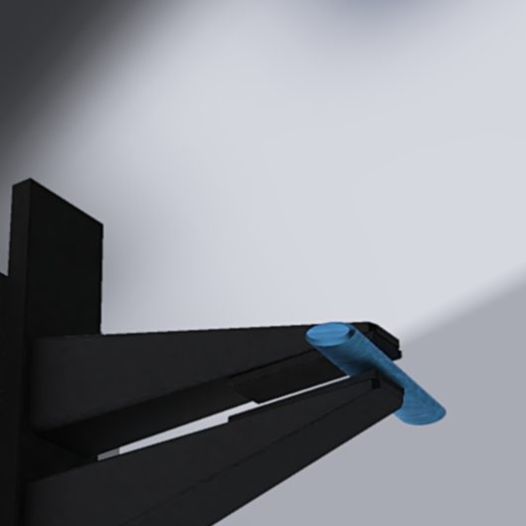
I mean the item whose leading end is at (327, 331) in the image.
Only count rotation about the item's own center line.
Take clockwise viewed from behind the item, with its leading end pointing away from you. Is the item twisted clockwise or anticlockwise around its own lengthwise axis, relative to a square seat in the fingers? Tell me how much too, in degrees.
anticlockwise, 15 degrees
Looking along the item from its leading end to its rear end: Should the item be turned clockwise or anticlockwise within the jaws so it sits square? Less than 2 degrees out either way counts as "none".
anticlockwise
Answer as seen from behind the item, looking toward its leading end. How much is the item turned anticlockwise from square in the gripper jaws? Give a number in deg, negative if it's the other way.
15
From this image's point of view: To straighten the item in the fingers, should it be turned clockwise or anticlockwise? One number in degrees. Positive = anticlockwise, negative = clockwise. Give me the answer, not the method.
15
